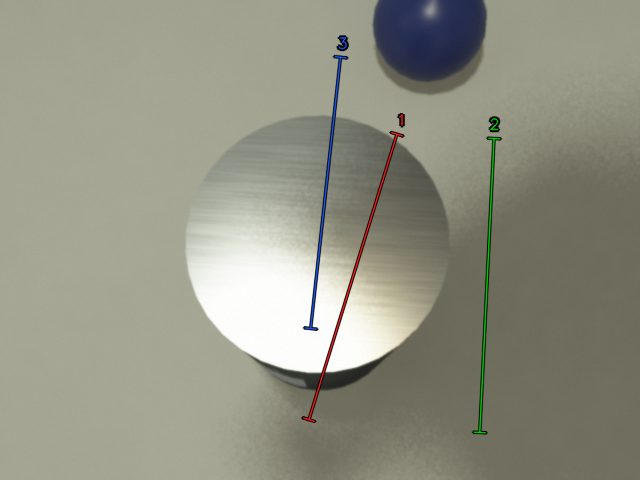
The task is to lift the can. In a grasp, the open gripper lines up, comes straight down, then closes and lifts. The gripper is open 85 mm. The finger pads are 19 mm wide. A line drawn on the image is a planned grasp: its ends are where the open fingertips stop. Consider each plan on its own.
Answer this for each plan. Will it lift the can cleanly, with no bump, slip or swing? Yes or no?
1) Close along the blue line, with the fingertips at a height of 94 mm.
No
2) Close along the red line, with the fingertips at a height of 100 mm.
Yes
